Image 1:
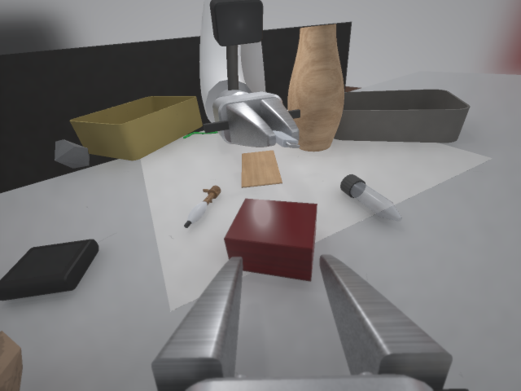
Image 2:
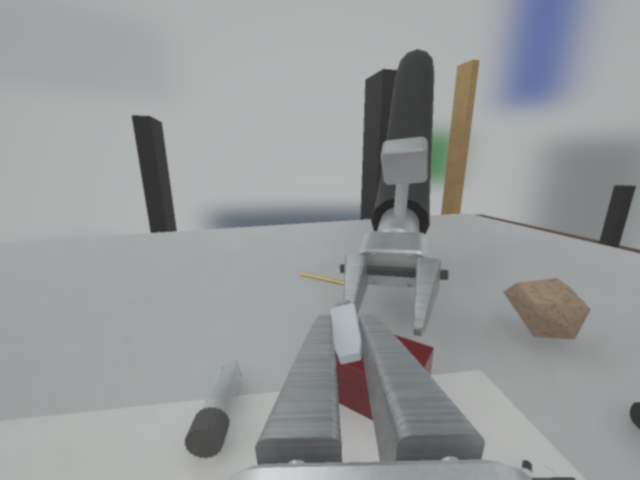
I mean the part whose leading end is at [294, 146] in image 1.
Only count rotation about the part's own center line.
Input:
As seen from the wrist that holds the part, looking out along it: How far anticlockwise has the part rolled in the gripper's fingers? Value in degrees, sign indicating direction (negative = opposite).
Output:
14
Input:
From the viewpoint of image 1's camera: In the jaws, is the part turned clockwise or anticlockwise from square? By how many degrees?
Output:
14° clockwise
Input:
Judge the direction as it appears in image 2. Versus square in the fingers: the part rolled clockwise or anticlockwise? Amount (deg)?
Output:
14° anticlockwise
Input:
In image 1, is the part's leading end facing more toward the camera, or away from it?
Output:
toward
